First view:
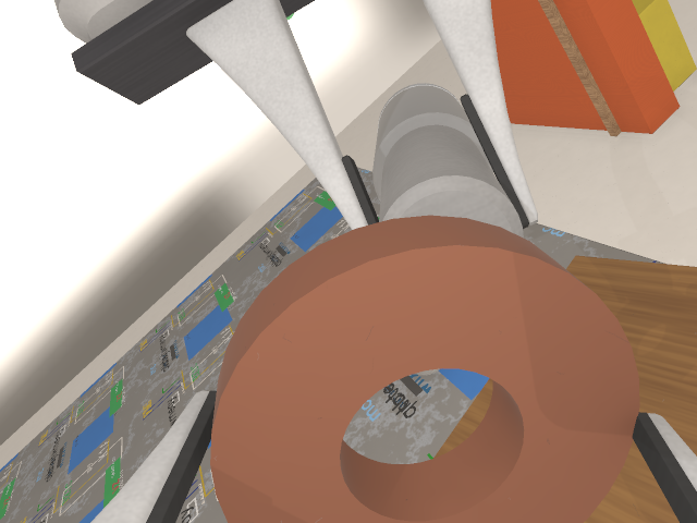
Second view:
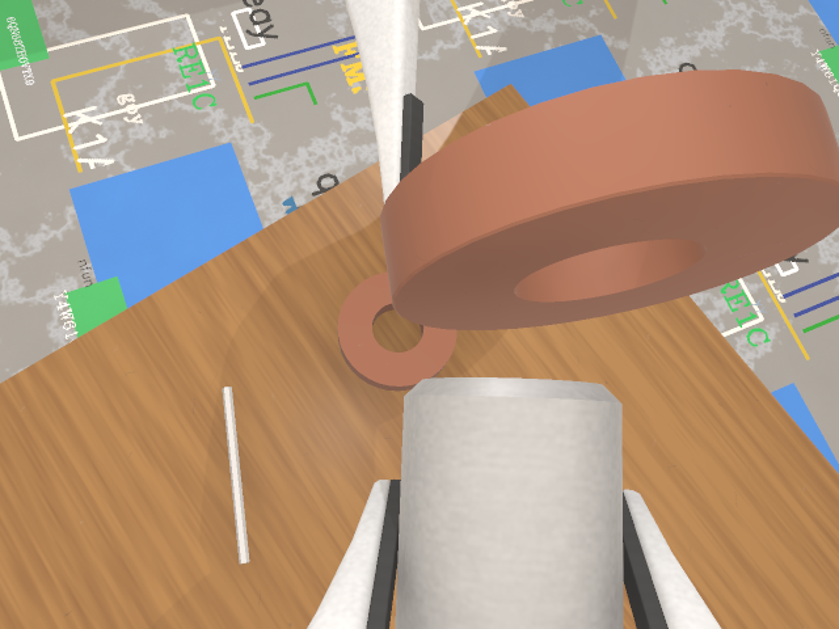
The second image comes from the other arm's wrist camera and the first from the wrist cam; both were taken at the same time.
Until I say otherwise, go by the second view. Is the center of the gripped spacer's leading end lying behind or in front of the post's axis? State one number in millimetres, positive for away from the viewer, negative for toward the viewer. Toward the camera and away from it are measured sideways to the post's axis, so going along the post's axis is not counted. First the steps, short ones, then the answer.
The second view: leading end at (607, 274), post at (510, 383)
The first view: leading end at (412, 398), post at (450, 250)
Let g be the gap along the axis, d the offset away from the second view's camera, and s the offset to the right in the second view
s ≈ 12.1 mm
In the second view it looks 15.7 mm out along the axis: 1.0 g - 0.05 d = 15.7
In the first view it looks 21.5 mm out along the axis: 0.39 g + 0.92 d + 0.05 s = 21.5
Solving: g = 16.5 mm, d = 15.7 mm
So: +15.7

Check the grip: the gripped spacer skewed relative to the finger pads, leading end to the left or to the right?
right

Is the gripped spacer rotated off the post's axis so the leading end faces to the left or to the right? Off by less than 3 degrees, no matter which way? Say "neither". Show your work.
Leading end at (607, 274)
10 mm back along its center line: (592, 208)
If it were straight, that would be at (607, 205)
The difference has a component of 14.5 px to the left
At about 7.21 px/mm, that's 14.5 / 7.21 = 2.0 mm
Its rear end leans asin(2.0 / 10) = 12° that way, so its leading end points to the right
So: right

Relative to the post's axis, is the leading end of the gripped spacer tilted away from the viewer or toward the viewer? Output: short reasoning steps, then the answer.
Leading end at (607, 274)
10 mm back along its center line: (592, 208)
If it were straight, that would be at (607, 205)
The difference has a component of 1.2 px away from the viewer
At about 2.12 px/mm, that's 1.2 / 2.12 = 0.6 mm
Its rear end leans asin(0.6 / 10) = 3° that way, so its leading end points toward the viewer
So: toward
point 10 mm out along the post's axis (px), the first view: (456, 274)
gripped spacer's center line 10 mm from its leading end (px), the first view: (429, 439)
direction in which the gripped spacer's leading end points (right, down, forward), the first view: [-0.14, -0.38, 0.92]
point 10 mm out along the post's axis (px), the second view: (512, 300)
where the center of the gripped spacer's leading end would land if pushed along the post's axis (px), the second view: (608, 391)
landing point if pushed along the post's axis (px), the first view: (410, 343)

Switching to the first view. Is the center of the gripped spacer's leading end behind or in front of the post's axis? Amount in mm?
behind, 17.6 mm
